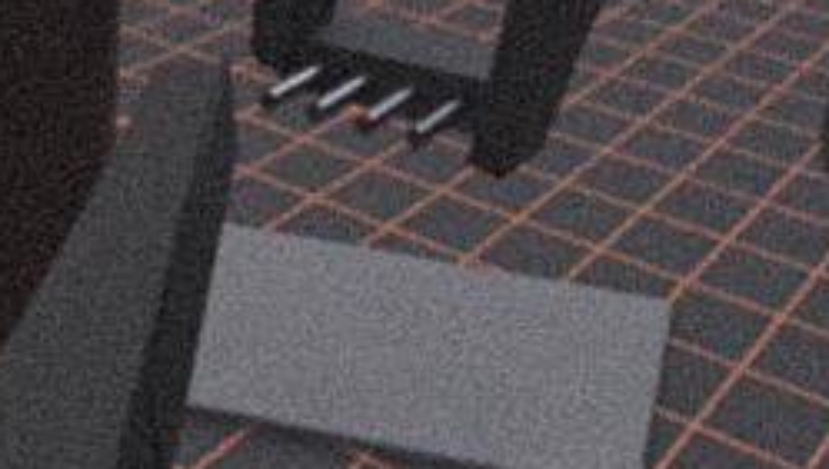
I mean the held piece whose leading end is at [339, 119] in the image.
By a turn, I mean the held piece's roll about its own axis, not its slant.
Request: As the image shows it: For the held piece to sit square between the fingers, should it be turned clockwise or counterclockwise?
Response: Clockwise
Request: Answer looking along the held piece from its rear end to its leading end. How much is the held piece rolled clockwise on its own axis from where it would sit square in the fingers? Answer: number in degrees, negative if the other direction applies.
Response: 10.3
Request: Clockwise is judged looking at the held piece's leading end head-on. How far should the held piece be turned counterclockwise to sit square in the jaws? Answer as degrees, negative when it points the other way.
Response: -10.3
